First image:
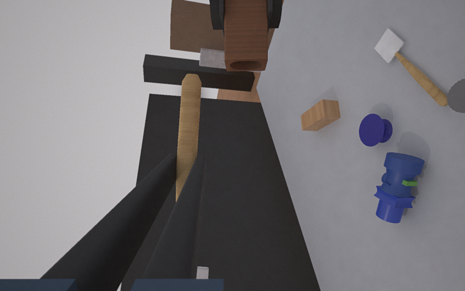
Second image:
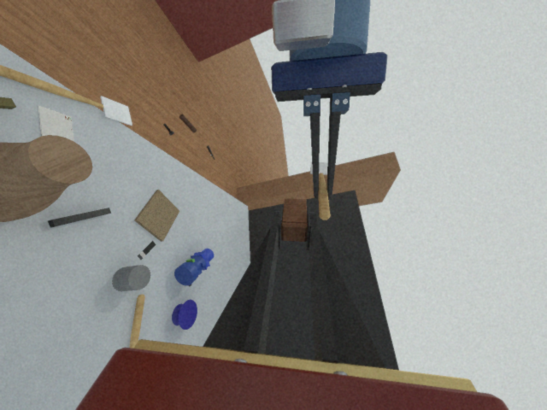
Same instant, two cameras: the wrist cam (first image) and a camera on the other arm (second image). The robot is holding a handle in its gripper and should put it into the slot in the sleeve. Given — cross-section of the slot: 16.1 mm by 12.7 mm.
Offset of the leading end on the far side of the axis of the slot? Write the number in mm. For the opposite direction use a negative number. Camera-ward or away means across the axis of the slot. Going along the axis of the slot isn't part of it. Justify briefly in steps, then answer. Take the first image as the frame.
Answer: The first image: leading end at x=192, y=75, slot at x=245, y=65
The second image: leading end at x=324, y=218, slot at x=295, y=206
Let g be the gap along the axis, d the offset away from the first image's camera, and s the offset to the right in the first image
s ≈ -27.8 mm
In the first image it looks 4.5 mm out along the axis: 0.94 g + 0.33 d + 0.04 s = 4.5
In the second image it looks -10.3 mm out along the axis: 0.53 g - 0.85 d - 0.09 s = -10.3
Solving: g = 0.6 mm, d = 15.4 mm
So: 15.4
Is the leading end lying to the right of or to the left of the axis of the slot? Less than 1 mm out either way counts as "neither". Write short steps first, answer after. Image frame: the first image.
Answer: Leading end at x=192, y=75, slot at x=245, y=65
Gap along the axis ≈ 0.5 mm
Pushed straight in, it lands at x=192, y=74
Its miss has a component of 53.4 px to the left
Scale that way ≈ 1.92 px/mm
Offset = 53.4 / 1.92 = 27.8 mm
So: Left
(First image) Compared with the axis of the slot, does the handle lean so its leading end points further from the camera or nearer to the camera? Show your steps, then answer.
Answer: If it were straight, the handle would be seen about 73° from end-on
It's seen about 71° from end-on
Its tail end leans 73 - 71 = 2° nearer to the camera, so its leading end points further from the camera
So: Further
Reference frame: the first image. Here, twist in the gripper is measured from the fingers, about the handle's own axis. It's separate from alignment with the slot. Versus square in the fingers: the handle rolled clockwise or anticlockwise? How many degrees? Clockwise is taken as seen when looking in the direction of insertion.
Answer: 3 degrees anticlockwise
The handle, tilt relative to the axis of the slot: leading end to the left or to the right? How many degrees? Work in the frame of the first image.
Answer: 3 degrees right
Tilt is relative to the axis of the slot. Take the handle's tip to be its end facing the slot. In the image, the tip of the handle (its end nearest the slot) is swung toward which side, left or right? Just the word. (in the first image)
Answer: right
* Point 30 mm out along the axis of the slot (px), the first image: x=246, y=126
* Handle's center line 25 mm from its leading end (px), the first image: x=189, y=120
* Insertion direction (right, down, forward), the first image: [0.00, -1.00, 0.03]
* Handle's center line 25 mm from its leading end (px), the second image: x=323, y=204
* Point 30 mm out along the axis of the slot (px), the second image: x=295, y=191
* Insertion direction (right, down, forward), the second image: [-0.11, 0.52, -0.85]
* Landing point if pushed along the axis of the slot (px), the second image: x=325, y=218
